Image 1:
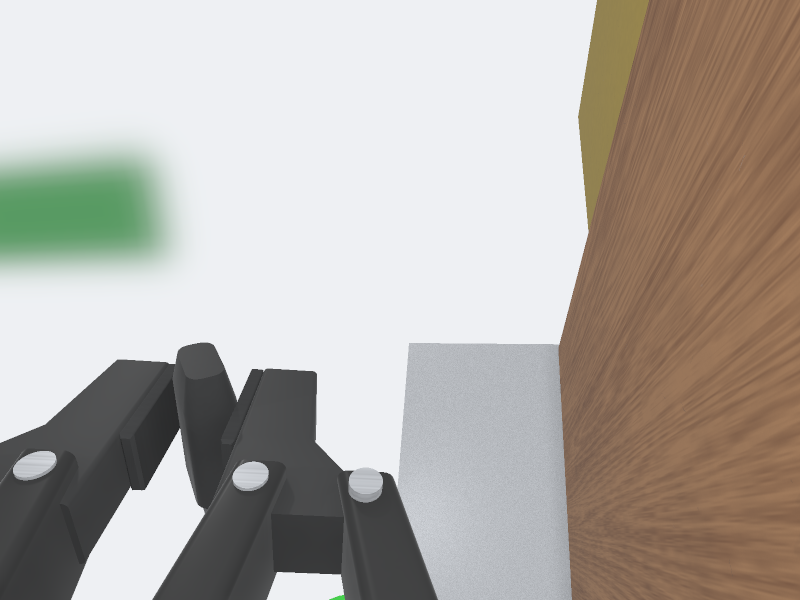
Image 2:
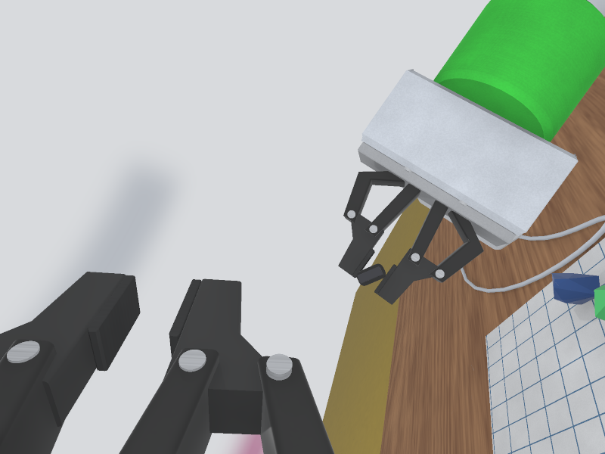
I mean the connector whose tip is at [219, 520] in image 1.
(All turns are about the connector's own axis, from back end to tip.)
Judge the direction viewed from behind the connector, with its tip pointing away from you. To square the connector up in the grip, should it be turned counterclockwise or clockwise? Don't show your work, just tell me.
Clockwise
